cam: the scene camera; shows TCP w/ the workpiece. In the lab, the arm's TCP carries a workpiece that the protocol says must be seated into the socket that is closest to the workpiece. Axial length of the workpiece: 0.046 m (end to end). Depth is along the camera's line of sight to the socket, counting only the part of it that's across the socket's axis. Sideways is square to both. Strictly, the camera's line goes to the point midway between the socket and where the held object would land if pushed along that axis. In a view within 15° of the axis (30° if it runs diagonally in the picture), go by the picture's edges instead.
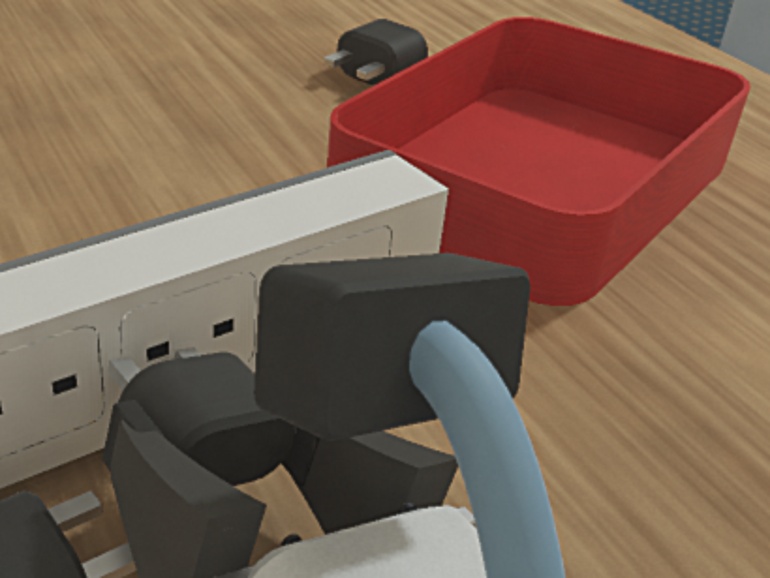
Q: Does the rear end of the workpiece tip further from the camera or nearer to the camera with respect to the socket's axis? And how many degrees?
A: Further, 2°
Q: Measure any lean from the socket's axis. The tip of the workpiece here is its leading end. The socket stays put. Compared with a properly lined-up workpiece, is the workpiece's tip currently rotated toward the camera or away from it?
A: The tip is rotated 2° toward the camera.
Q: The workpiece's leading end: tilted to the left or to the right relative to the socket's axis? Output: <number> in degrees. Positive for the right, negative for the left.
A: -1
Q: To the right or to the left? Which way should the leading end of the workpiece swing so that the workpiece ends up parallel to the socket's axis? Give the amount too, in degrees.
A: Right, 1°
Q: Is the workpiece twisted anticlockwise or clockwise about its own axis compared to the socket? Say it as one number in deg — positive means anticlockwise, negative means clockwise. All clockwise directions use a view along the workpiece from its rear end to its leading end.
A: -15
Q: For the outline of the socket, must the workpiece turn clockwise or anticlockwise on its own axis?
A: Anticlockwise
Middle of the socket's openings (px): x=191, y=339
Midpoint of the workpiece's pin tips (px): x=150, y=358
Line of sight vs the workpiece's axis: 48°
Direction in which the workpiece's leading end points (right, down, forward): [-0.55, -0.54, 0.64]
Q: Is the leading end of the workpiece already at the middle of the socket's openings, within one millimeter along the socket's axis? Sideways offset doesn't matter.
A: Yes
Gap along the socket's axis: 0.7 mm
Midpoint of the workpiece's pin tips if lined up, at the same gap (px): x=192, y=340
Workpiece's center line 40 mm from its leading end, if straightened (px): x=220, y=440
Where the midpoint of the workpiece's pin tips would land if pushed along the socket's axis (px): x=149, y=356
